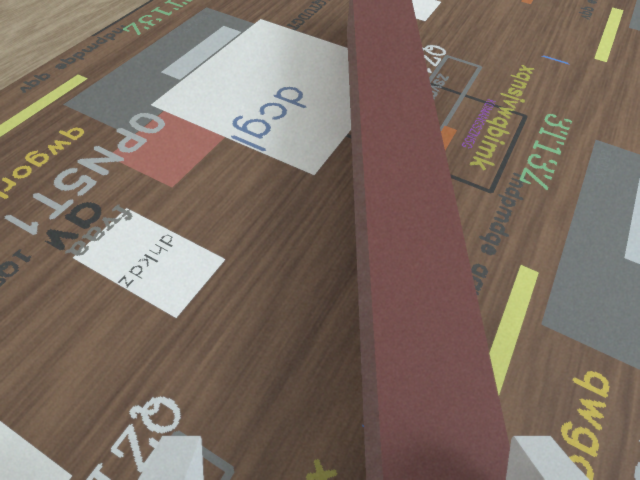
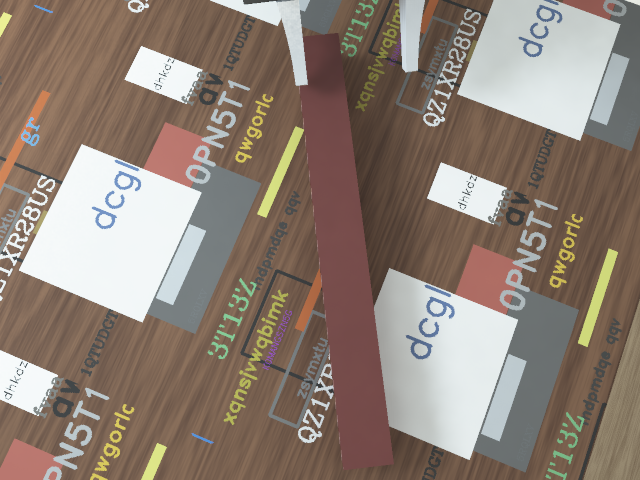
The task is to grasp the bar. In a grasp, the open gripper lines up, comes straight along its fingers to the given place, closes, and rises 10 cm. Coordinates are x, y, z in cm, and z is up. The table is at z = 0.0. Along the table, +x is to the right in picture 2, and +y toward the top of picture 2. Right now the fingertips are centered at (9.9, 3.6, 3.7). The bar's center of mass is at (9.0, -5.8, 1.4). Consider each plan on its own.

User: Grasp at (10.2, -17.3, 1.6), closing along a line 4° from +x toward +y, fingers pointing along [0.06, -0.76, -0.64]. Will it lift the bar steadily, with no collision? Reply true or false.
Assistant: true

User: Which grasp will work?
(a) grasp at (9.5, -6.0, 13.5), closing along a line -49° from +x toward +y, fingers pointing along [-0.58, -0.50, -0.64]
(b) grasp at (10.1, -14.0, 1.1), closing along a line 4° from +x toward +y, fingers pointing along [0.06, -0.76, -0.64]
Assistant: (b)

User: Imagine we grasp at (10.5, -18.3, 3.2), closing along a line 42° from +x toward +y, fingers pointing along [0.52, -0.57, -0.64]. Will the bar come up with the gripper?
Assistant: No.

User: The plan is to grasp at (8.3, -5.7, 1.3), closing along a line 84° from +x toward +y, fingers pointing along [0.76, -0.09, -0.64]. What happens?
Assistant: A finger hits the bar on the way in.

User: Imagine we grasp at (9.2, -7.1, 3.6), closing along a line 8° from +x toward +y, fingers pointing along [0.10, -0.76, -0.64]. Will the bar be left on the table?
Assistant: Yes

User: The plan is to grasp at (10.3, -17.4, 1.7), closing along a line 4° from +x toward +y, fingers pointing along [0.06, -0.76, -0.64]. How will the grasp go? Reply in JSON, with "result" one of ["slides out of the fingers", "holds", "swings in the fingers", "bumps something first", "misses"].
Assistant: {"result": "holds"}
